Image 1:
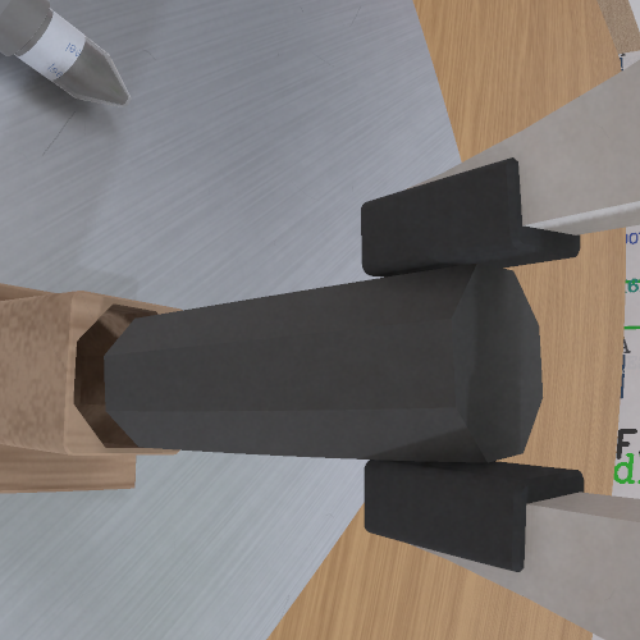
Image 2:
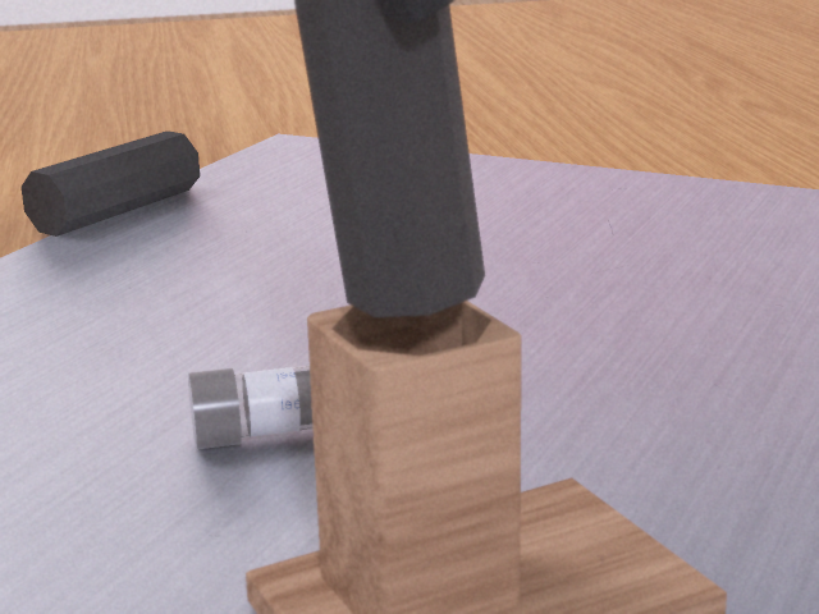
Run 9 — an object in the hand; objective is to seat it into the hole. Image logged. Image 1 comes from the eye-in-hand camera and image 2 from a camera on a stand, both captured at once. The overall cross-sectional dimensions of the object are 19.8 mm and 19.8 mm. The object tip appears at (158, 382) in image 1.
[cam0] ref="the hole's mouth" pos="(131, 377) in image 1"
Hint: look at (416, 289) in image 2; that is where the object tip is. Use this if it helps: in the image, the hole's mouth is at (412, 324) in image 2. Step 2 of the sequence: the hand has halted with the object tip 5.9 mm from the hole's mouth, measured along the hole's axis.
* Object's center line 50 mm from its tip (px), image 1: (432, 366)
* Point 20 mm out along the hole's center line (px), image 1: (222, 378)
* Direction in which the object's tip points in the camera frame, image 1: [-0.72, 0.08, 0.69]
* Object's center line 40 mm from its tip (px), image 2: (376, 26)
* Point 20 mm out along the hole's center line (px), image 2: (408, 198)
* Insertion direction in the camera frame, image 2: [0.02, 0.93, 0.36]
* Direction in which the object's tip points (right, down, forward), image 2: [0.14, 0.91, 0.38]
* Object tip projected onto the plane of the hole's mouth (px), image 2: (417, 325)
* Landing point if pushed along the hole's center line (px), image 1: (133, 381)
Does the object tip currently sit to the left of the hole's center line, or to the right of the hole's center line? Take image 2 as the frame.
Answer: Right
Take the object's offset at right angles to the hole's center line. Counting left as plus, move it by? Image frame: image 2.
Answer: 0.8 mm
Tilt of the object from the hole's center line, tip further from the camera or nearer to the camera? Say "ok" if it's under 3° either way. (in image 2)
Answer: ok
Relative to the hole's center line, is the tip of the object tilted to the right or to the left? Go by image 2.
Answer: Right
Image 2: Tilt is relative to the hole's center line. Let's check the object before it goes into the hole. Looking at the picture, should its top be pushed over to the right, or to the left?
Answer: Right
